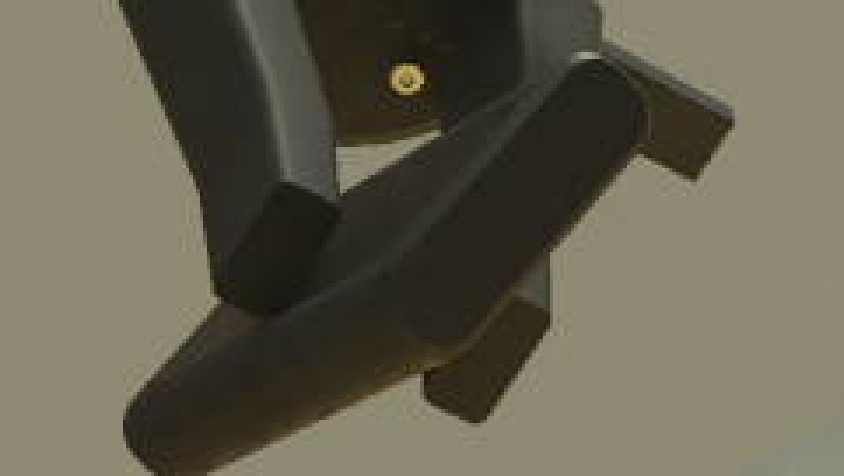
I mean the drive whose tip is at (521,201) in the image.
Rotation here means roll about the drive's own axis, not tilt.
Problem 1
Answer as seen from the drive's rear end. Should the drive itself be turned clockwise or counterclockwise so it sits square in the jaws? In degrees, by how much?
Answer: clockwise, 20°
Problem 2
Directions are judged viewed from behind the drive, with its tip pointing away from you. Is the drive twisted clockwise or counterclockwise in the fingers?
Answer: counterclockwise
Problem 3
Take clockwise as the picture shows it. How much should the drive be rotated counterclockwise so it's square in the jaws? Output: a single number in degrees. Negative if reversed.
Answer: 20
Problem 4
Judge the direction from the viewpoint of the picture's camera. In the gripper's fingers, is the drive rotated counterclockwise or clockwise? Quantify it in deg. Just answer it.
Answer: clockwise, 20°
